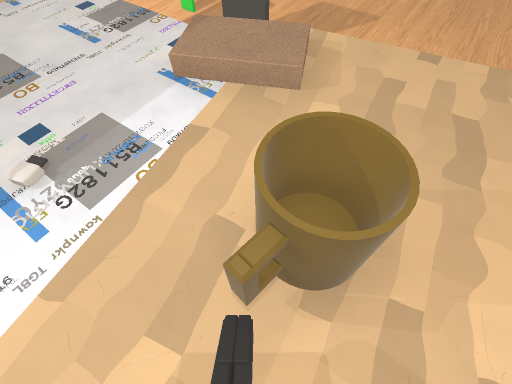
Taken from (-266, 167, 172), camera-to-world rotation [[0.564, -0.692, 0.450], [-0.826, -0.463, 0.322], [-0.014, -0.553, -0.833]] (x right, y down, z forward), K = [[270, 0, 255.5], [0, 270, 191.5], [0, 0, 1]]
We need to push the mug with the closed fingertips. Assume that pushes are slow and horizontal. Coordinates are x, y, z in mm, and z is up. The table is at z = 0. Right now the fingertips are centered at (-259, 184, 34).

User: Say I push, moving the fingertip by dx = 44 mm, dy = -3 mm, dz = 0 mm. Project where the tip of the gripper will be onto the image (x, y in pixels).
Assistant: (291, 255)

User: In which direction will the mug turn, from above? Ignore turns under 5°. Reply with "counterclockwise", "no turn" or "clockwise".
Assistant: no turn
